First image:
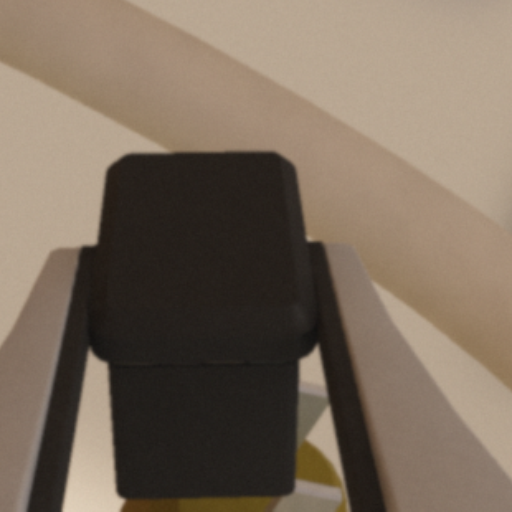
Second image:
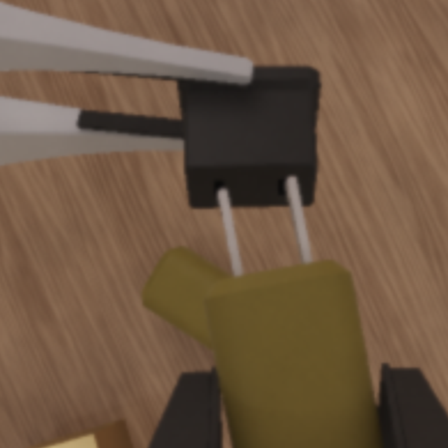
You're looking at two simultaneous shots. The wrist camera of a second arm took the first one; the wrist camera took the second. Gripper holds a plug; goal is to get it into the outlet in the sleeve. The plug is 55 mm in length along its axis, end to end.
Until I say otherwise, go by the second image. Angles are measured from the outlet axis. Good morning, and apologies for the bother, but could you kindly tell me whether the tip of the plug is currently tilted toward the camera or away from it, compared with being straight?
Toward
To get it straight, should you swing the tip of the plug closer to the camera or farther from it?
farther
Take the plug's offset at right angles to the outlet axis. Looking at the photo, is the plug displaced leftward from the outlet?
No
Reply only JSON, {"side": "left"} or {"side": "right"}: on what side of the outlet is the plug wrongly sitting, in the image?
{"side": "right"}
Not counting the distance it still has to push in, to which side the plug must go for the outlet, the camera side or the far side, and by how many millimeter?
To the far side, 12.0 mm.
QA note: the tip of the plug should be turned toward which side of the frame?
Right
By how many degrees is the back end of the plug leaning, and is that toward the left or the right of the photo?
10°, toward the right.
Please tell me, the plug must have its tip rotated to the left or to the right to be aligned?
To the right.
